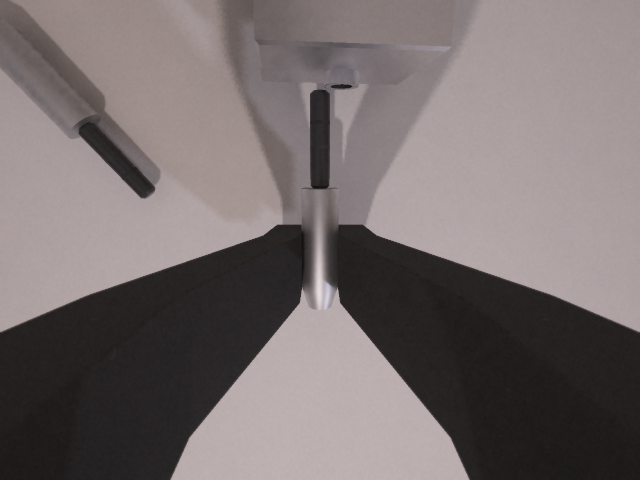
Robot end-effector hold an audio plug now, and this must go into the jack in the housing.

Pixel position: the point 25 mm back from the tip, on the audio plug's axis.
(319, 172)
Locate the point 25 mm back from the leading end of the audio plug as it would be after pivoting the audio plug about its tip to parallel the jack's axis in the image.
(319, 172)
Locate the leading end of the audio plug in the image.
(319, 91)
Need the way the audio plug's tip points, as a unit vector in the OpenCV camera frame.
[0.00, -0.98, -0.20]
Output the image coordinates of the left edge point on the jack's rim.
(330, 86)
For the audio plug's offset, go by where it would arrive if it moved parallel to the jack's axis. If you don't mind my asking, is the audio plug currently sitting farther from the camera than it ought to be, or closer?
farther
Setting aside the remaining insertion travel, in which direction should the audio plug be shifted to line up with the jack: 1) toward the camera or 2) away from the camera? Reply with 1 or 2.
1
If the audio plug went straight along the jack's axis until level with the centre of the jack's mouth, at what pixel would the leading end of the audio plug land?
(319, 90)
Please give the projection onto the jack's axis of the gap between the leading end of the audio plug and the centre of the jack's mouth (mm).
0.1
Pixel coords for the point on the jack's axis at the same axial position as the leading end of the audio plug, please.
(341, 86)
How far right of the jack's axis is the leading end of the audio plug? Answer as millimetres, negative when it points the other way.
-6.5
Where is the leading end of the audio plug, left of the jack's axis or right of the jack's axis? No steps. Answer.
Left
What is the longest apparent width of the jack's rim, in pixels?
22
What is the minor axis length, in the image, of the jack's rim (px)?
5
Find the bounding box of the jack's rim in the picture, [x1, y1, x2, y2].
[330, 84, 352, 88]
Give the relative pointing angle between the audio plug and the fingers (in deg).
90
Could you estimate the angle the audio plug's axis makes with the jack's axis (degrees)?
0
